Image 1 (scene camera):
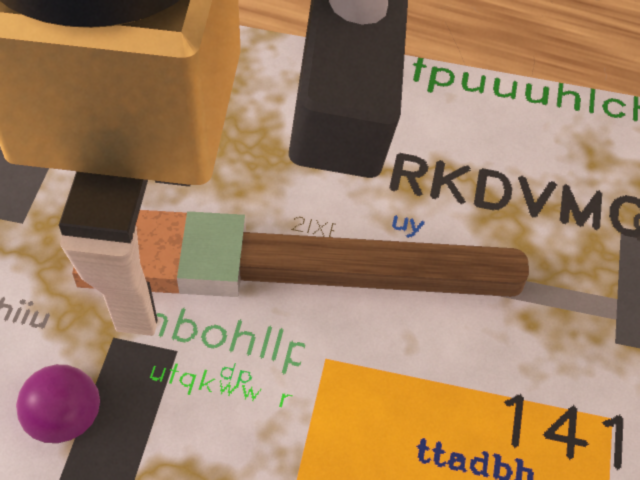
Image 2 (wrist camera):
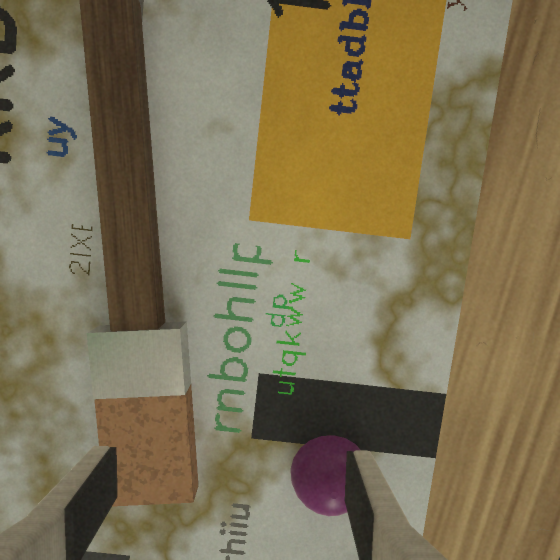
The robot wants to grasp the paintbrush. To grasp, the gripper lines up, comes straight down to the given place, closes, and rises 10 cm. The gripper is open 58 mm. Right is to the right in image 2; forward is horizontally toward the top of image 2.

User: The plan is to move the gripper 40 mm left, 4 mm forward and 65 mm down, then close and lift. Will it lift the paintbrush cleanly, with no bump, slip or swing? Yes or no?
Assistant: Yes

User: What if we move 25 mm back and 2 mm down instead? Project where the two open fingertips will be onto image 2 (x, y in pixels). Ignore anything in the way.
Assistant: (124, 555) and (342, 558)

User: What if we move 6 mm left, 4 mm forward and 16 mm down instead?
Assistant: (116, 430) and (318, 433)

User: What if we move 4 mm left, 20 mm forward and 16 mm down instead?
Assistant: (119, 376) and (324, 380)
